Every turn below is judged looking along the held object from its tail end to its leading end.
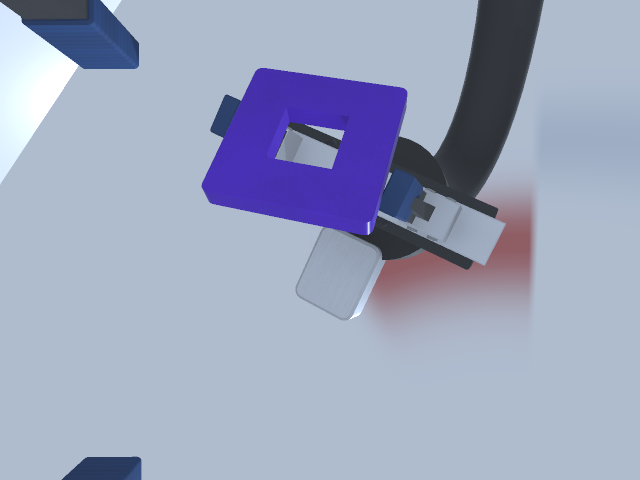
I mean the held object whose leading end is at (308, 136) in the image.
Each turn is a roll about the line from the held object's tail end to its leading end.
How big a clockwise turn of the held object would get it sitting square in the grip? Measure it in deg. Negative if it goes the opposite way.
-15
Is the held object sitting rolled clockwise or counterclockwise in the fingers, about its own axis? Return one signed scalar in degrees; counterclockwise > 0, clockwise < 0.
-15
